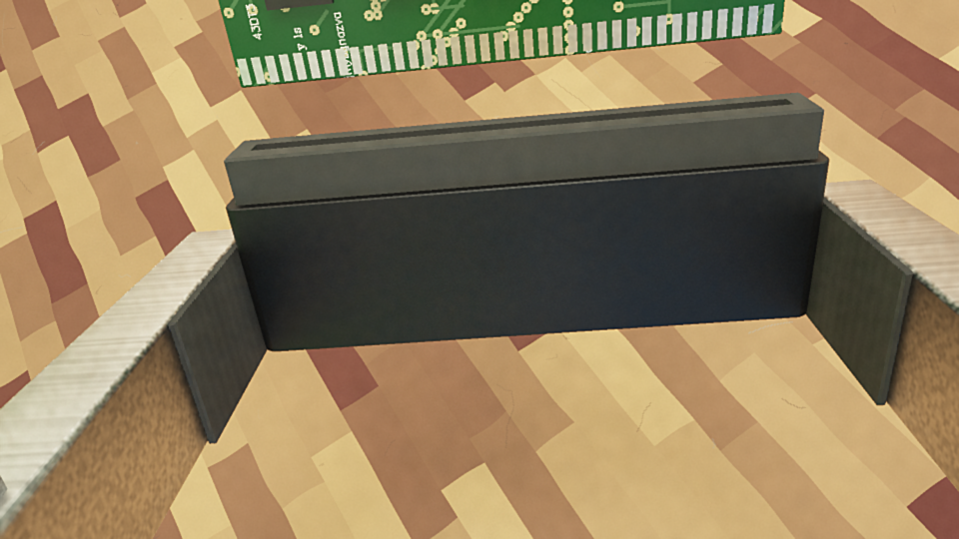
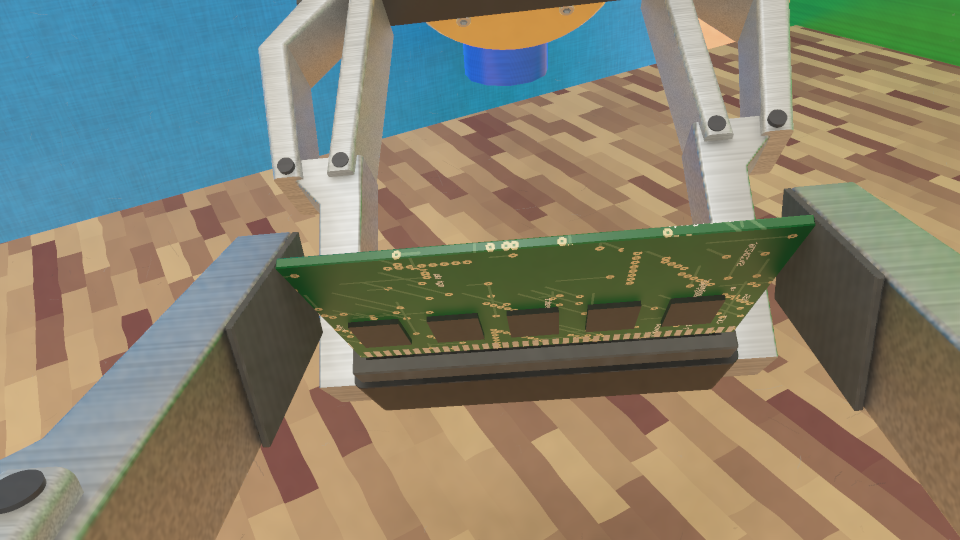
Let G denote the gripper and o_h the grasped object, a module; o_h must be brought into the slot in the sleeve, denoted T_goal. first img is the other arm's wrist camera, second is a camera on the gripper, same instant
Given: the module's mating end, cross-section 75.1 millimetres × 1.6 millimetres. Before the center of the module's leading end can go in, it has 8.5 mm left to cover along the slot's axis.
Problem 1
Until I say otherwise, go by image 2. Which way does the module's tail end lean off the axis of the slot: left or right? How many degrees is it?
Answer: 0°
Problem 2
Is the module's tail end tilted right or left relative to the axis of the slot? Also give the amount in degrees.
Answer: 0°
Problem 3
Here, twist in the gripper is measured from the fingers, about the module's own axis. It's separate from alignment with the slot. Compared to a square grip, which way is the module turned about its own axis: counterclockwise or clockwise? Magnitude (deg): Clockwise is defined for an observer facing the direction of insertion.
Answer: 0°
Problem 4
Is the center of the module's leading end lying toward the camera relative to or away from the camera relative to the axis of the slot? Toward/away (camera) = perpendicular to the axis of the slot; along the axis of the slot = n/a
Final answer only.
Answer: Toward
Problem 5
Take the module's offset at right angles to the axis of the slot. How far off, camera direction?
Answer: 2.7 mm too close to the camera.
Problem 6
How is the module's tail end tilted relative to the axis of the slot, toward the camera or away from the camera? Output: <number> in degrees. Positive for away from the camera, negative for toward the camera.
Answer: 0
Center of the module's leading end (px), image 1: (504, 60)
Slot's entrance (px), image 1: (514, 125)
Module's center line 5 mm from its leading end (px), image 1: (500, 23)
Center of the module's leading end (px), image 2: (543, 341)
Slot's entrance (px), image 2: (539, 341)
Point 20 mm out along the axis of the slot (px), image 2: (536, 310)
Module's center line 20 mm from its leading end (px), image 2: (541, 308)
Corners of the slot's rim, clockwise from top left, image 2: (368, 347), (717, 322), (719, 335), (368, 360)
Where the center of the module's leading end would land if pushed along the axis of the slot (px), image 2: (544, 353)
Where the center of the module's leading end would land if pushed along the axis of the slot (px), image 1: (508, 120)
